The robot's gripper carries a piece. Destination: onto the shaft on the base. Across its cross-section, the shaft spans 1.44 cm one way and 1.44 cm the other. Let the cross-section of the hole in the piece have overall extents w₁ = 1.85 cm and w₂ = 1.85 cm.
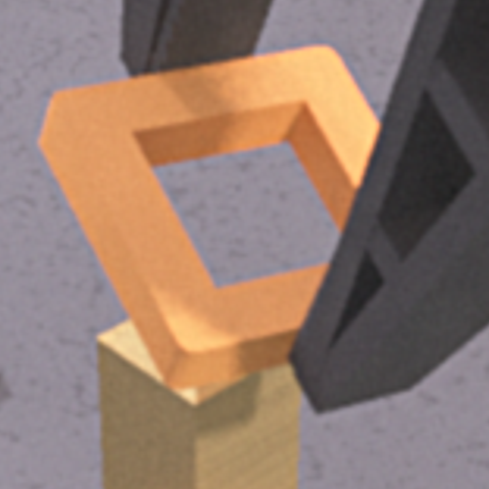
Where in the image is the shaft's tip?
[199, 324]
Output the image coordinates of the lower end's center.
[245, 232]
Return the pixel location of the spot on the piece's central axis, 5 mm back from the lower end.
[258, 199]
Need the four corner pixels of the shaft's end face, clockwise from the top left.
[124, 322], [202, 281], [273, 327], [196, 370]
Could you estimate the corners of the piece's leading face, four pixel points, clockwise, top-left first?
[33, 137], [313, 87], [451, 324], [168, 395]
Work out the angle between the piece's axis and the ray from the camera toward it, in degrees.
41°
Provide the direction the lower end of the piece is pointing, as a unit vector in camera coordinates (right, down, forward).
[-0.35, 0.53, 0.77]
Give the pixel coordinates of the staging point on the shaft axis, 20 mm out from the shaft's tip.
[198, 155]
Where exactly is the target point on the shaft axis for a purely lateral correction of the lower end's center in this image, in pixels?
[198, 203]
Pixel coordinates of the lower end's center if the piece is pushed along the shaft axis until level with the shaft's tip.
[244, 354]
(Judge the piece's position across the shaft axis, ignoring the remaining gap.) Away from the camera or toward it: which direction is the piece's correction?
Away from the camera.
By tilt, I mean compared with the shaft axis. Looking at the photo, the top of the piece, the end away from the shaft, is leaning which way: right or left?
right
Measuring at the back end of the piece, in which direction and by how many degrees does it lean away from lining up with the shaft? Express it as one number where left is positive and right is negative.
-14°
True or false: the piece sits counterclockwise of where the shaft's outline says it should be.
False.
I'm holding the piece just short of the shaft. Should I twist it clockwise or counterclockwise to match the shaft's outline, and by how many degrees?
Counterclockwise, 16 degrees.
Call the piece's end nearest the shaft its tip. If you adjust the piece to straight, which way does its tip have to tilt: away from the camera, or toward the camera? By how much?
Toward the camera, 16 degrees
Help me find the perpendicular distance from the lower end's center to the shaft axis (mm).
6.4 mm
